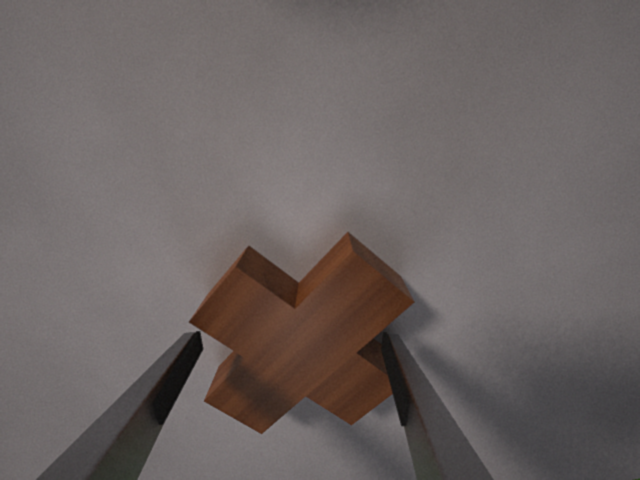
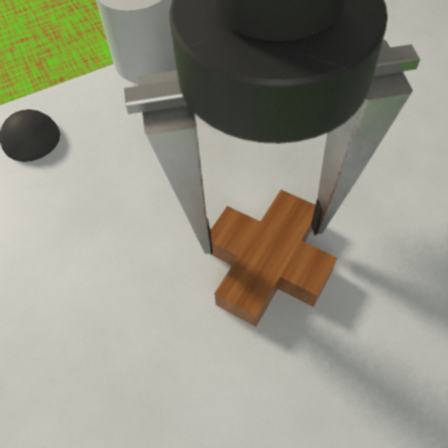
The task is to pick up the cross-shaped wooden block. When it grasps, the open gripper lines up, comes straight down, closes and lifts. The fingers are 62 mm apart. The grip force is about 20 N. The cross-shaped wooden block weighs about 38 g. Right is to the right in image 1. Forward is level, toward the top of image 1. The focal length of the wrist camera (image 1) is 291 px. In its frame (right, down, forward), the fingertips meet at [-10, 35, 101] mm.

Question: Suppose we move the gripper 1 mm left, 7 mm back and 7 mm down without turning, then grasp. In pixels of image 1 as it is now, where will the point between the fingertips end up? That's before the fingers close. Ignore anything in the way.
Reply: [291, 344]

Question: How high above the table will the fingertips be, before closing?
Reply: 11 mm

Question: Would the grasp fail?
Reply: No

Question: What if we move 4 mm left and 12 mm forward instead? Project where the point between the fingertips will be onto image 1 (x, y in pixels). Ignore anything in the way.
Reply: [277, 311]
